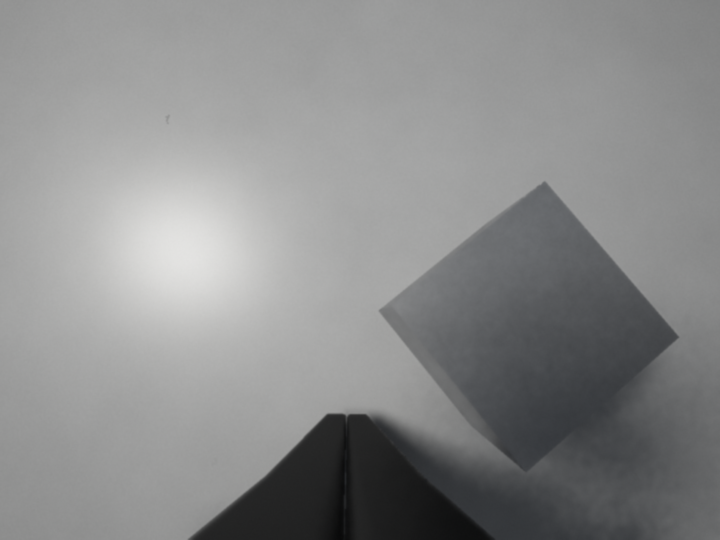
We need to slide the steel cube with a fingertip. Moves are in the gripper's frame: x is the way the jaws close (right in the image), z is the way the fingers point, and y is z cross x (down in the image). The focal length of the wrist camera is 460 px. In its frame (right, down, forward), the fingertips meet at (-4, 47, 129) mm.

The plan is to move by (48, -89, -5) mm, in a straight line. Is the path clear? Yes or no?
No
